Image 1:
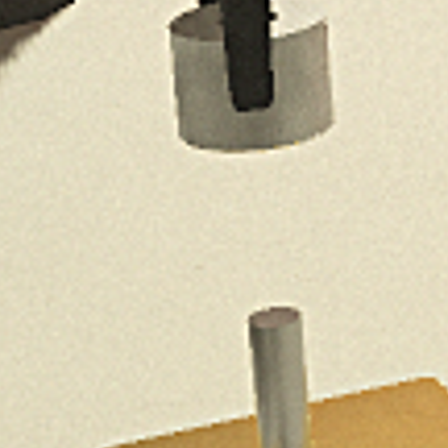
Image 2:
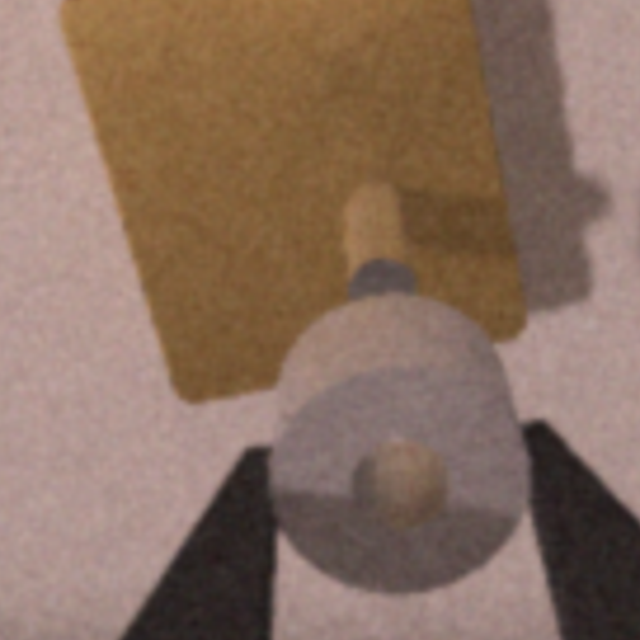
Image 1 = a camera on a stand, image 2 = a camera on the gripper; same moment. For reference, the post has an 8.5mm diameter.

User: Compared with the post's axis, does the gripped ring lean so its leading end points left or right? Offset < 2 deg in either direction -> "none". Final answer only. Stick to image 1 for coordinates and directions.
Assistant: none
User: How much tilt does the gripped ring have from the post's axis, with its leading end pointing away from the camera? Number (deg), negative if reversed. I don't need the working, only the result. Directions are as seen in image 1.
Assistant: 0
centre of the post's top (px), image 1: (274, 317)
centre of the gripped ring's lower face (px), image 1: (257, 128)
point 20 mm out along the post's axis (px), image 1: (264, 197)
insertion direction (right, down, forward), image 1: [0.04, 0.97, 0.23]
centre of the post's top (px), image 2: (382, 290)
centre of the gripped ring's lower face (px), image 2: (393, 402)
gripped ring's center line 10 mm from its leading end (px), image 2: (397, 446)
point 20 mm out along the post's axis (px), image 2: (388, 356)
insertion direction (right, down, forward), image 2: [-0.09, -0.45, 0.89]
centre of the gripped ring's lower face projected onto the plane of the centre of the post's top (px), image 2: (383, 291)
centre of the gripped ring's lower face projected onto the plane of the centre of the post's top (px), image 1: (273, 317)
